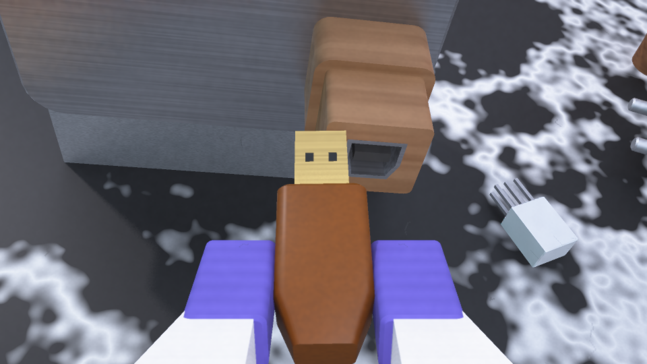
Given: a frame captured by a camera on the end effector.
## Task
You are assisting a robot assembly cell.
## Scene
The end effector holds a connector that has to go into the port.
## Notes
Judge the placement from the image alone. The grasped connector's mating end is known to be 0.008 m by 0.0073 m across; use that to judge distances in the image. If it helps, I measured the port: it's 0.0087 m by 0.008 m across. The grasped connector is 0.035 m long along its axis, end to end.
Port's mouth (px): [372, 160]
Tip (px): [320, 145]
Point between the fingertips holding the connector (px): [323, 262]
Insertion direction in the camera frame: [-0.02, -0.78, 0.63]
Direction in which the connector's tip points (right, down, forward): [-0.02, -0.78, 0.63]
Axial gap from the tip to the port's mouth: 2.4 mm
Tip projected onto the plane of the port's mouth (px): [320, 134]
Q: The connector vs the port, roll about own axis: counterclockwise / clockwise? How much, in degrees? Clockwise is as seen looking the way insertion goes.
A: 8 deg counterclockwise
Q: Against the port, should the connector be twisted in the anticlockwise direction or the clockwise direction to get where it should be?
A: clockwise
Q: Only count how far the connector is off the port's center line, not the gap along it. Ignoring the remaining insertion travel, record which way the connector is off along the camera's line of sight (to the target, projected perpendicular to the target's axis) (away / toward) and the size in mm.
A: Toward, 7.3 mm
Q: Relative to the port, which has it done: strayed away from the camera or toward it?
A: toward
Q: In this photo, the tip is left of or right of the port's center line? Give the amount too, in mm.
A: 8.5 mm left
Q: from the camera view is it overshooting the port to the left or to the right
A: to the left
